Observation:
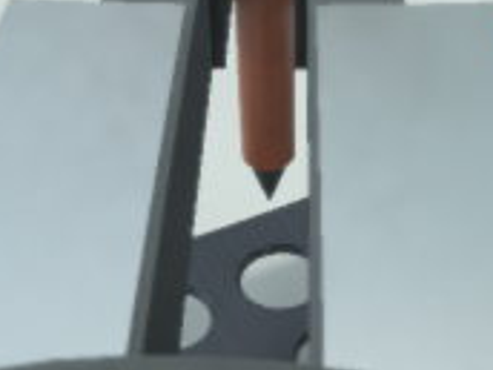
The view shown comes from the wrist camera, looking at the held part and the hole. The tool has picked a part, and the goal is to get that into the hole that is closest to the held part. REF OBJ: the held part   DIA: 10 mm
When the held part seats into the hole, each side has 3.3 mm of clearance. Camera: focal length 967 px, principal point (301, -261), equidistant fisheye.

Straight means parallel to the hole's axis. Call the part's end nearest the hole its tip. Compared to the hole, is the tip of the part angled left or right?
Left.
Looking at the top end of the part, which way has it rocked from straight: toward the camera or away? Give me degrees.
Toward the camera, 3°
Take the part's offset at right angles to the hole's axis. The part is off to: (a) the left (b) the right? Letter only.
a
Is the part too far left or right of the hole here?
left
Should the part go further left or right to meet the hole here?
right
